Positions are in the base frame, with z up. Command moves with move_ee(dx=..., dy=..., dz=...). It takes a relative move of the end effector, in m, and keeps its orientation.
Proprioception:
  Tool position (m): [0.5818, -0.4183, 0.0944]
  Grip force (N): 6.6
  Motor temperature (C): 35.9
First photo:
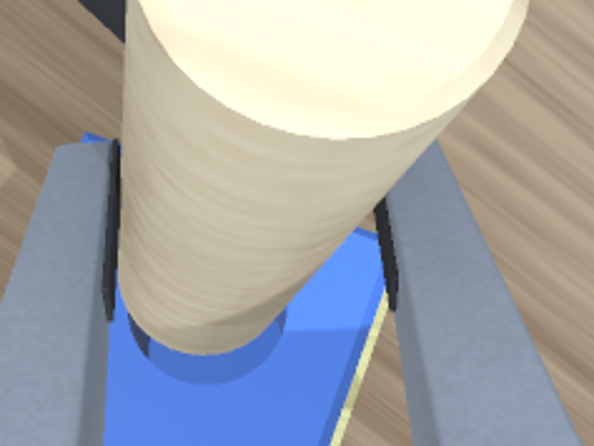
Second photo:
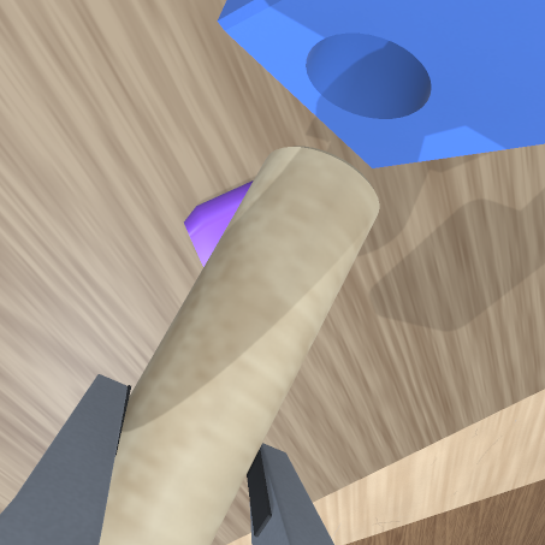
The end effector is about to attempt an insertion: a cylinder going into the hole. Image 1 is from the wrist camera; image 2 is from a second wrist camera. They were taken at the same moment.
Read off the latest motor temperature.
35.9 C
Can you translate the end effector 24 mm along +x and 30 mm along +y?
move_ee(dx=0.0240, dy=0.0300, dz=0.0000)
